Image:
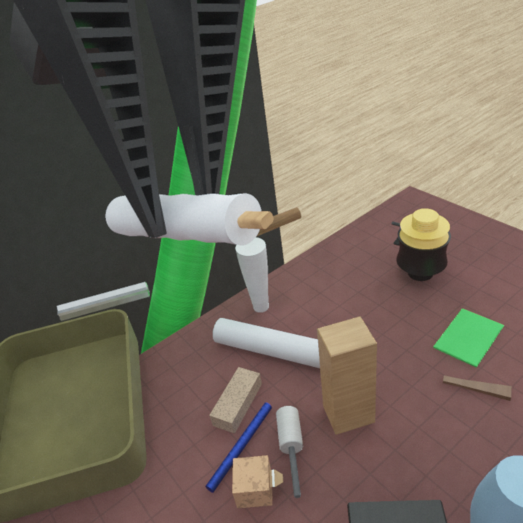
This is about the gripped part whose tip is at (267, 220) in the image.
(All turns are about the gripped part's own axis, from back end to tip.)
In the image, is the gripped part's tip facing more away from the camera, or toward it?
toward
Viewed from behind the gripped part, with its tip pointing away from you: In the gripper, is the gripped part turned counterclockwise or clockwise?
clockwise
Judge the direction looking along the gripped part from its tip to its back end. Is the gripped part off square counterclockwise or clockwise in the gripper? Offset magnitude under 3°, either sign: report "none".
counterclockwise
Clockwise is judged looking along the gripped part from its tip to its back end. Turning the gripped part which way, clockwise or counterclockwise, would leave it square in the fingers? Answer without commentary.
clockwise
